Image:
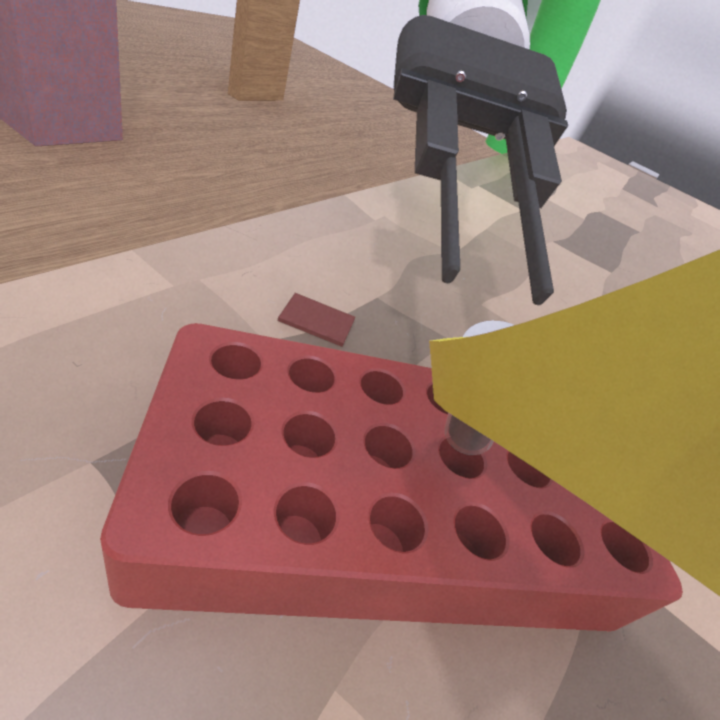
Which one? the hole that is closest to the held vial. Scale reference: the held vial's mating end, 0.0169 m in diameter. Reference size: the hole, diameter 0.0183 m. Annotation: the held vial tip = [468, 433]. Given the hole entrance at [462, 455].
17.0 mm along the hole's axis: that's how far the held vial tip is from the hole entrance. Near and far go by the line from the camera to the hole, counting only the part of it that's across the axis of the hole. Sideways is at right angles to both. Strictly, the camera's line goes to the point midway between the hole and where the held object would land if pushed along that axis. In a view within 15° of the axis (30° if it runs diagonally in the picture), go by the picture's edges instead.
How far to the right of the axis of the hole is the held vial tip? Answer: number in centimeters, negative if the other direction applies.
-0.29
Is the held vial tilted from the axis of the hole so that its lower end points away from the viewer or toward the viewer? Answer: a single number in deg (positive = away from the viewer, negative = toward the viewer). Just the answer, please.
+19
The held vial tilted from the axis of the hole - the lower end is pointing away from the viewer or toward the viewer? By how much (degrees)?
19 degrees away
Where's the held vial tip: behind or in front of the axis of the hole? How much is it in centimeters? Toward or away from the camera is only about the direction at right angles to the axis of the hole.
0.73 cm in front
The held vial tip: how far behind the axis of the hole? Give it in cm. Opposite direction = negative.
-0.73
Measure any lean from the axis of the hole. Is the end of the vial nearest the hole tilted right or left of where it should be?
right
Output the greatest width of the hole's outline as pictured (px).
51
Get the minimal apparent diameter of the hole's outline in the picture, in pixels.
34
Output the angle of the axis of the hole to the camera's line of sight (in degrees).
46
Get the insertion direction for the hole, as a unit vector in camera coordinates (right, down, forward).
[-0.29, 0.70, 0.65]
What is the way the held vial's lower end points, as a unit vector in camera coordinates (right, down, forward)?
[0.01, 0.61, 0.79]
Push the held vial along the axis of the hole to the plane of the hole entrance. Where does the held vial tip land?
[447, 461]
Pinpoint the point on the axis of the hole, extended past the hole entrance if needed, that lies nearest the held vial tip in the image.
[484, 428]
